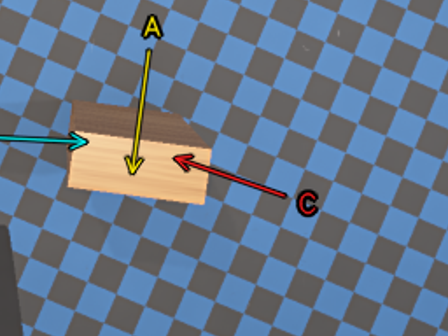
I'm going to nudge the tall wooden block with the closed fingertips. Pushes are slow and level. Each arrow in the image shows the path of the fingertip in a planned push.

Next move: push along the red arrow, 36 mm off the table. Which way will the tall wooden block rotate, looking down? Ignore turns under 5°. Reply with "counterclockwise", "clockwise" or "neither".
neither
